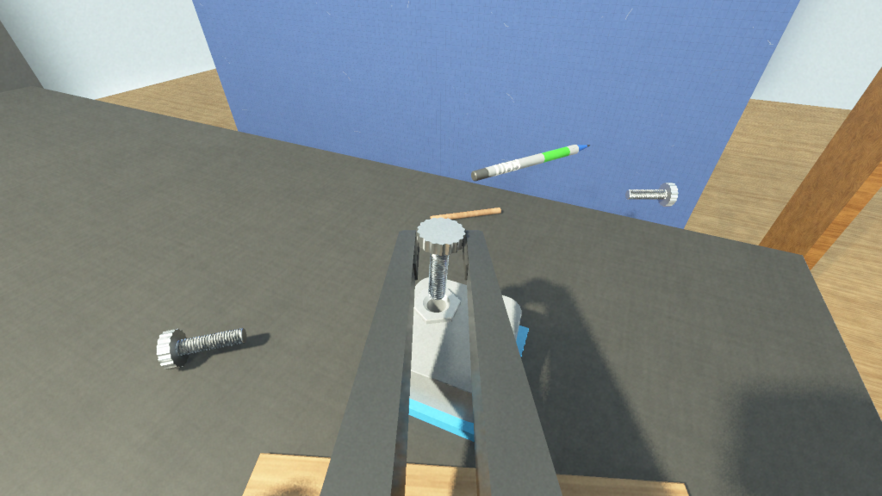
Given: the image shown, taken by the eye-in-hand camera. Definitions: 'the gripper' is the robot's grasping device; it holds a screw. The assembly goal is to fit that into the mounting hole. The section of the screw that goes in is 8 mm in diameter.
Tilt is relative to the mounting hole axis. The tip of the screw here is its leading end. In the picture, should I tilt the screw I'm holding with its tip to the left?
No
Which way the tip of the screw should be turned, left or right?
It should be turned to the right.
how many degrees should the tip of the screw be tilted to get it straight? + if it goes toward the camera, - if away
-2°
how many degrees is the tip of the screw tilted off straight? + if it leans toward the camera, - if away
+2°
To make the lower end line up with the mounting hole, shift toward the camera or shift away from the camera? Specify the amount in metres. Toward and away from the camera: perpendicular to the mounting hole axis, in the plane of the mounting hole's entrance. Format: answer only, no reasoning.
0.0042 m away
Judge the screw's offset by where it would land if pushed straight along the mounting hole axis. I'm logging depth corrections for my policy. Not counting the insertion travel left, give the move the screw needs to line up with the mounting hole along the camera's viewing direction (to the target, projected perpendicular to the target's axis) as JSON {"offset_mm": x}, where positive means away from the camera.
{"offset_mm": 4.2}
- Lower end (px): [436, 294]
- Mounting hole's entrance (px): [436, 302]
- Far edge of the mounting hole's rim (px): [436, 295]
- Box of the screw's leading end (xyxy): [428, 288, 445, 300]
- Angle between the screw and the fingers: 98 deg
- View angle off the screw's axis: 46 deg
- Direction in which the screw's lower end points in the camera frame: [-0.06, 0.80, 0.60]
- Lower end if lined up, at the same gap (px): [436, 287]
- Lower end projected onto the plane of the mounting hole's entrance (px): [436, 309]
